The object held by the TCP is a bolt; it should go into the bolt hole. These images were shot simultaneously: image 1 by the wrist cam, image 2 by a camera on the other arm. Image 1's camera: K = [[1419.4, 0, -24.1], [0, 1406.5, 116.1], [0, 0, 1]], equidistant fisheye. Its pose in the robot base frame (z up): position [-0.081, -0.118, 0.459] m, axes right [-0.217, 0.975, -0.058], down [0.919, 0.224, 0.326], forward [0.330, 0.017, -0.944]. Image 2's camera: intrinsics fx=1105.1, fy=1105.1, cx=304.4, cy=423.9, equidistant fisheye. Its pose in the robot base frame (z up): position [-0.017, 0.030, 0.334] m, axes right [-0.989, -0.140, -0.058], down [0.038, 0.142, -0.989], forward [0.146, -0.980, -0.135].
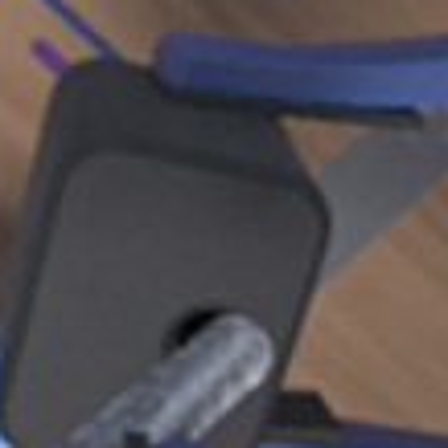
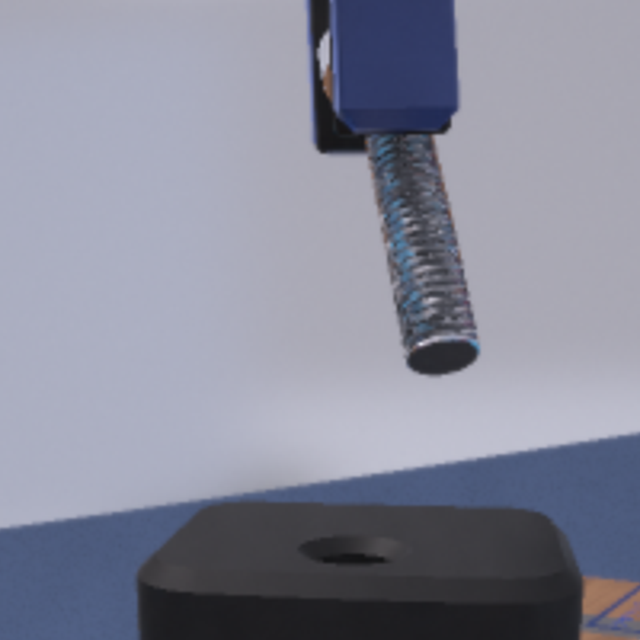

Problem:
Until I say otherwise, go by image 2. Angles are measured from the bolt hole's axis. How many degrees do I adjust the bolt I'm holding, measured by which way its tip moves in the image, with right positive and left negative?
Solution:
-9°
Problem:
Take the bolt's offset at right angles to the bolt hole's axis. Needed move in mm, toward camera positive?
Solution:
1 mm
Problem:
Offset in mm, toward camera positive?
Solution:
-1 mm
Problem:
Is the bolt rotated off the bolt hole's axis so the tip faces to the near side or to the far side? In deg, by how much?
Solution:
34° to the near side
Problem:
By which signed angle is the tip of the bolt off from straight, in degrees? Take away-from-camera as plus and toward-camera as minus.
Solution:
-34°
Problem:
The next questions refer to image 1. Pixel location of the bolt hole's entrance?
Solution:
x=208, y=345
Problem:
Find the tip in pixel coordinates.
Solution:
x=239, y=348
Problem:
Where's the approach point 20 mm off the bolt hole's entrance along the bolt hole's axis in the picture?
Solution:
x=227, y=421
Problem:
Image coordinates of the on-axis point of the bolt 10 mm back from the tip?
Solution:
x=194, y=387
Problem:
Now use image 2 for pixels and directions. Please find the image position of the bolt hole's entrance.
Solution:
x=353, y=549
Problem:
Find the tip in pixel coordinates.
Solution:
x=443, y=358
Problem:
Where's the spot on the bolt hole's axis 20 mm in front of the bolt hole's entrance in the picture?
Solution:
x=354, y=356
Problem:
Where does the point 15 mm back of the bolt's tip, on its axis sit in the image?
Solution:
x=419, y=238
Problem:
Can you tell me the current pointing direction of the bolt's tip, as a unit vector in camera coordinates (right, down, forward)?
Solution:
[0.11, 0.89, -0.44]
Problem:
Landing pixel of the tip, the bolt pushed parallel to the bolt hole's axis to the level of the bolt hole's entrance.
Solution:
x=440, y=548
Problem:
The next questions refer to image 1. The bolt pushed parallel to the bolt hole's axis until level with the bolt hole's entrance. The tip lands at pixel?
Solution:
x=219, y=278
